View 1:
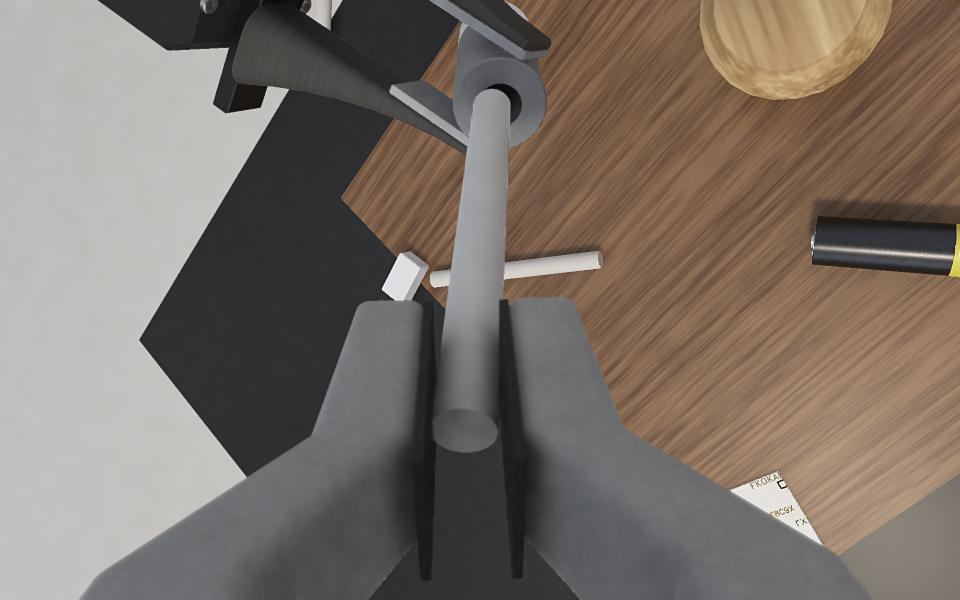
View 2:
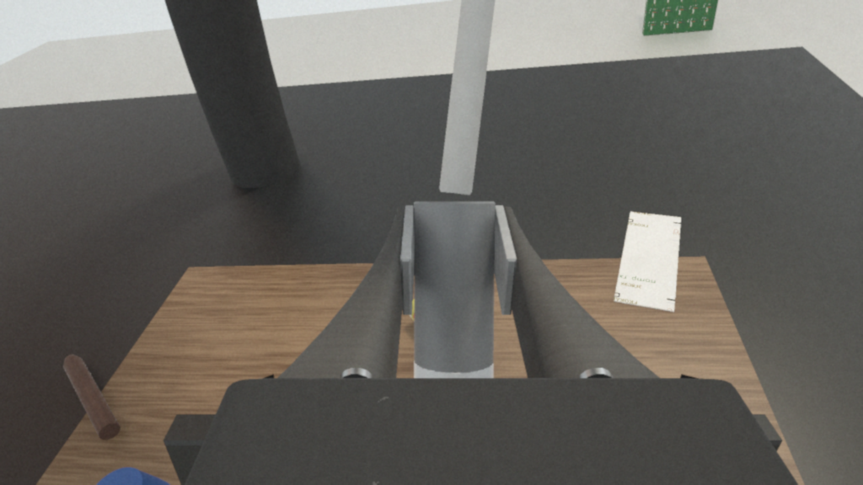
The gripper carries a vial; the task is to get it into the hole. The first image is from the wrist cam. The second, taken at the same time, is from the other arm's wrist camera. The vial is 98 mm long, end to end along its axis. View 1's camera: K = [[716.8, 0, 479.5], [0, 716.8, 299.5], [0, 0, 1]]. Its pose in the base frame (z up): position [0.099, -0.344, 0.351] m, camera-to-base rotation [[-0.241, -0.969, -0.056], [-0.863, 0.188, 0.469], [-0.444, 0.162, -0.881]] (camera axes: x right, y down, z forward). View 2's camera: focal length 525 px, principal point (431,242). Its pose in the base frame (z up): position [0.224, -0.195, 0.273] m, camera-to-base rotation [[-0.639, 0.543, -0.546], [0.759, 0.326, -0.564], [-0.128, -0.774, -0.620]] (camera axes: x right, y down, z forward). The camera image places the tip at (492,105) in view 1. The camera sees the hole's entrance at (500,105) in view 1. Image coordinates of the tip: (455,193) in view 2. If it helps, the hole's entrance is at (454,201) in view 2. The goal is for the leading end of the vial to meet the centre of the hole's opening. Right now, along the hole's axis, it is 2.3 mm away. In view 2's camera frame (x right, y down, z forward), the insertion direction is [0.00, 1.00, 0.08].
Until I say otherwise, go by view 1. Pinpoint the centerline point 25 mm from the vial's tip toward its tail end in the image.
(487,157)
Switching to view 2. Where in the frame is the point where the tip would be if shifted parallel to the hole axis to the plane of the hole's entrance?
(455,201)
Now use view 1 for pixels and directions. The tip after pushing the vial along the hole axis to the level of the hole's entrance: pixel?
(491,102)
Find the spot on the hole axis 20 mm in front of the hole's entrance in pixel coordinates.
(502,136)
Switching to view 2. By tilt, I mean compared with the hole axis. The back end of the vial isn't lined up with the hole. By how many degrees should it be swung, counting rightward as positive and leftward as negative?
-7°
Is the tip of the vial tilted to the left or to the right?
The tip is tilted to the left.
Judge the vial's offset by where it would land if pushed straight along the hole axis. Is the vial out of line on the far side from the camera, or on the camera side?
On the camera side, 2.1 mm.
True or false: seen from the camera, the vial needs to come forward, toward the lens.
False
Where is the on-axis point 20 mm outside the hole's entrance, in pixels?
(454,129)
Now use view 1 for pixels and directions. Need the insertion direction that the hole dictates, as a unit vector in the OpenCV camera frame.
[0.00, -0.56, 0.83]
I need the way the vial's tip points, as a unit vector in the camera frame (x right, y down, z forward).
[0.05, -0.65, 0.76]
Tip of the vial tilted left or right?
Right
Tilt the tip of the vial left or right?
Left
